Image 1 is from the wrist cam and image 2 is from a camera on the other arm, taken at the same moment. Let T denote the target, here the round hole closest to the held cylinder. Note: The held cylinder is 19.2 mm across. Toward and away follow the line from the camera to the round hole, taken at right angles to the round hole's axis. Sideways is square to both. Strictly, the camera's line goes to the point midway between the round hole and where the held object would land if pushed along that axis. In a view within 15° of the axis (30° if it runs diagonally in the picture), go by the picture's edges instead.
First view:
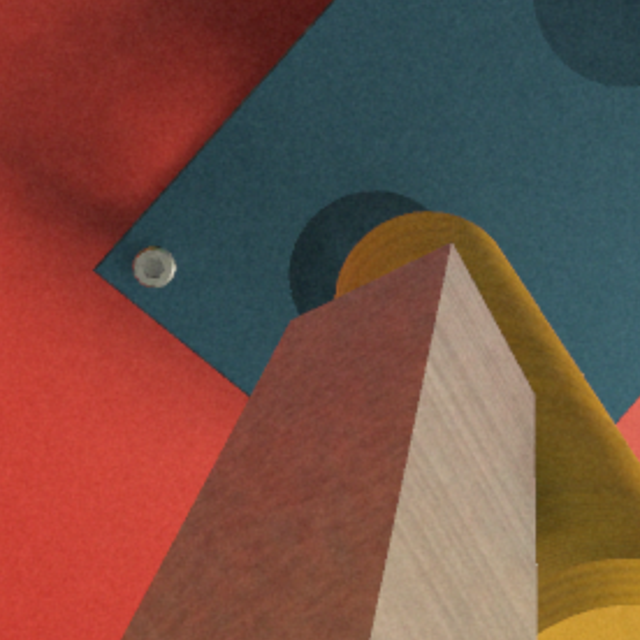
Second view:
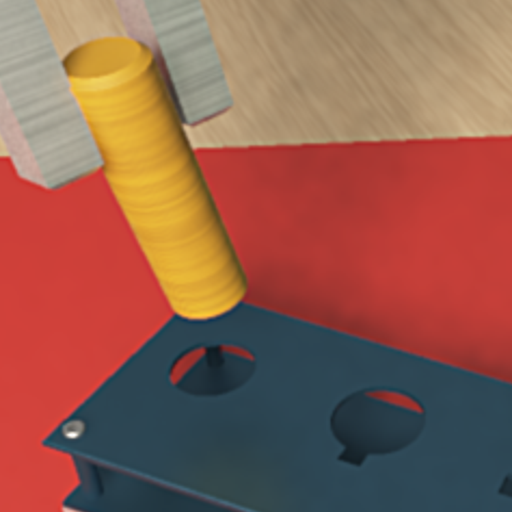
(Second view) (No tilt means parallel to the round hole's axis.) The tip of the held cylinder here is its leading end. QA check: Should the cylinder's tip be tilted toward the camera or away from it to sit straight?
The tip should be tilted 3° toward the camera.
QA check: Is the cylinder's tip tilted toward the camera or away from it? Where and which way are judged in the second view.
The tip is tilted 3° away from the camera.
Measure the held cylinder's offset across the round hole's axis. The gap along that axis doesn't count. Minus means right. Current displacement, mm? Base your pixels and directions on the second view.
-2 mm
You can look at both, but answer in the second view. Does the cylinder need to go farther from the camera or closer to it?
Farther from the camera, by 3 mm.
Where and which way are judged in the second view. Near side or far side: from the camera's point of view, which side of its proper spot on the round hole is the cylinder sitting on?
Near side
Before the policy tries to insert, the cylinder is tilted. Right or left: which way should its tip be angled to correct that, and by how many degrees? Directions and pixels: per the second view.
Left, 11 degrees
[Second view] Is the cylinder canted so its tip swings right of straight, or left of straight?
Right
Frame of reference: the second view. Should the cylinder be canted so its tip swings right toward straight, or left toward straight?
Left
